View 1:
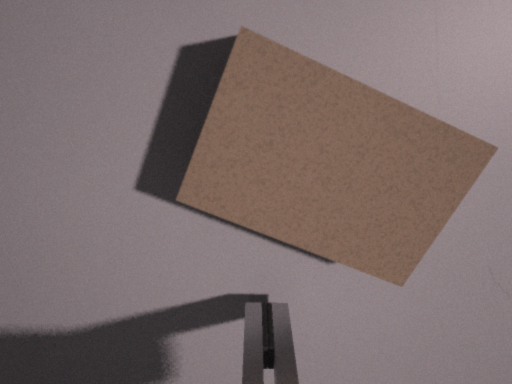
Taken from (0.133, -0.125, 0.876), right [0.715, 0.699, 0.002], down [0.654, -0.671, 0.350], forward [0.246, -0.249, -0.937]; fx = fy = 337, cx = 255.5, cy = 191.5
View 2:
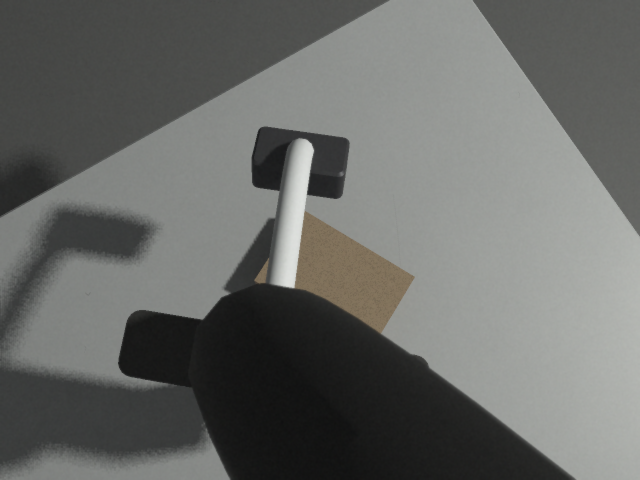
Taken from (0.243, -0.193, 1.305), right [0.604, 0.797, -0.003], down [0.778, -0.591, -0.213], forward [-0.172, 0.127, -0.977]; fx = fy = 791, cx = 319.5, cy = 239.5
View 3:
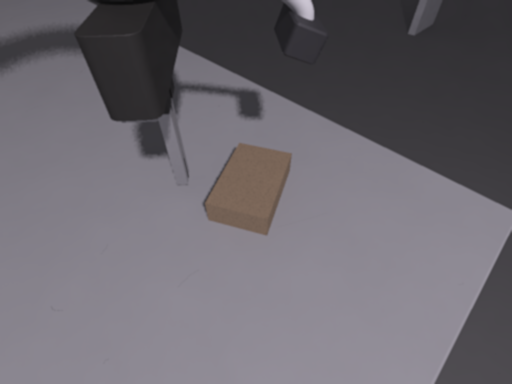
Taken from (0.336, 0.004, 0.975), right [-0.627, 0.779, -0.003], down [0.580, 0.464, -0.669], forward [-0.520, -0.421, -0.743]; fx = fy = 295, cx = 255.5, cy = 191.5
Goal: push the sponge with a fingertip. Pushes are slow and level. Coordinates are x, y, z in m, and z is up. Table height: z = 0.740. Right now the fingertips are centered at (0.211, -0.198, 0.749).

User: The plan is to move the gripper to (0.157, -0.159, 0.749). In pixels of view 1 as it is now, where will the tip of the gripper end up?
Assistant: (239, 176)

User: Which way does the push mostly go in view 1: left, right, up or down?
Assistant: up

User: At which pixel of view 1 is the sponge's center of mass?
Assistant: (325, 164)

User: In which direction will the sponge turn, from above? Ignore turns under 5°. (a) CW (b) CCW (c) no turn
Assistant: a
